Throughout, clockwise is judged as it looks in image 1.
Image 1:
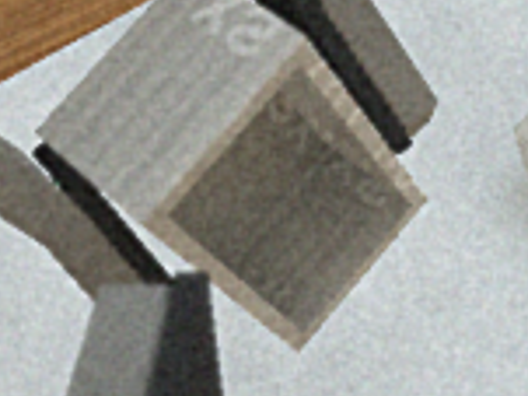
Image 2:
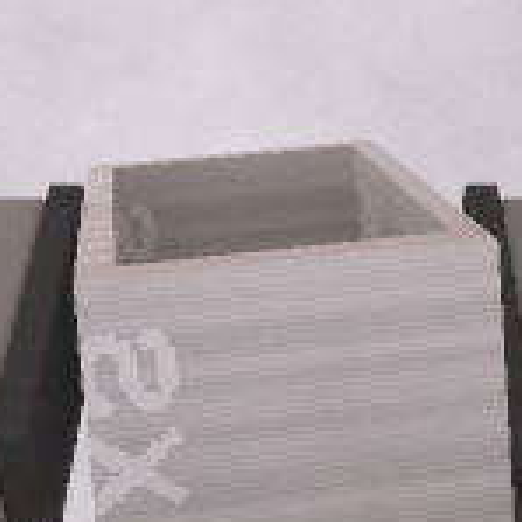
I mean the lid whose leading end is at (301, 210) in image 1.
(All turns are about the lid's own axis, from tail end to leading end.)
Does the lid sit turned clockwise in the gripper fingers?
No
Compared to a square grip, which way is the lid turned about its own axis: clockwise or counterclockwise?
Counterclockwise
